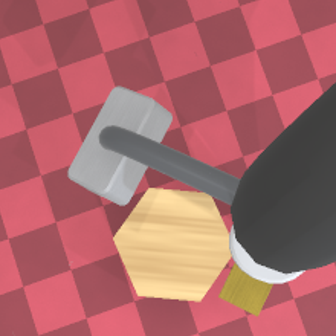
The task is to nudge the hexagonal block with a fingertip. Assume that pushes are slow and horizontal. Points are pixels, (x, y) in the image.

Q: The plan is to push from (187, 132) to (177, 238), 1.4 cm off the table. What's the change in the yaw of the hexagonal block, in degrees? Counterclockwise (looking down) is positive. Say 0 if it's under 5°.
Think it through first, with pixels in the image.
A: In the image, it goes mostly down.
The center of mass is at (176, 244).
The push's line passes through the center of mass.
Pushing down, through the center of mass, slides it with almost no turn.
Answer: 0
